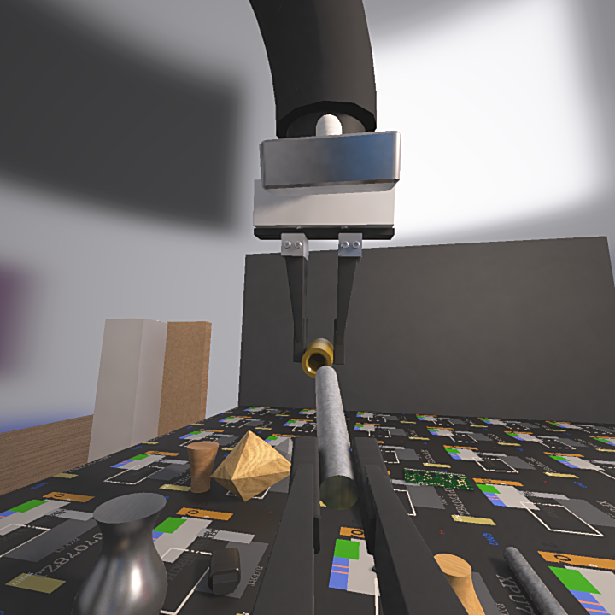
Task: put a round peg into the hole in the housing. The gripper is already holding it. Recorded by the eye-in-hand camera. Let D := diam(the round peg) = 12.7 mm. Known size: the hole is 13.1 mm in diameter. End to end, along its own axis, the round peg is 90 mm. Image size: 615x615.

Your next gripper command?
Swing the round peg's tail end 8° left and 4° closer to the camera, pivoting on its tip. Shift the round peg 8.0 mm left and 3.9 mm farther from the camera. Then push it straight in.
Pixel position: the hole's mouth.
(316, 363)
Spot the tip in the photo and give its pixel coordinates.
(325, 376)
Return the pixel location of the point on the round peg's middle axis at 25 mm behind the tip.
(328, 395)
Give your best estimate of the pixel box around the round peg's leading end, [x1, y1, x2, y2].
[315, 366, 336, 385]
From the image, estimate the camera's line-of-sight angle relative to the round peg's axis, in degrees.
24
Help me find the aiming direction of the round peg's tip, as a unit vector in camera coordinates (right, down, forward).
[0.02, -0.18, 0.98]
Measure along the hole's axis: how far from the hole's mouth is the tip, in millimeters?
Hard to tell from this far: probably 30 to 54 mm. A closer look would help.
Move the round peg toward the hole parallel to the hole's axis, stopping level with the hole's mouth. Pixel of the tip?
(328, 361)
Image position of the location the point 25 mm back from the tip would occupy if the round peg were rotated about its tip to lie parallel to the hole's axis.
(322, 390)
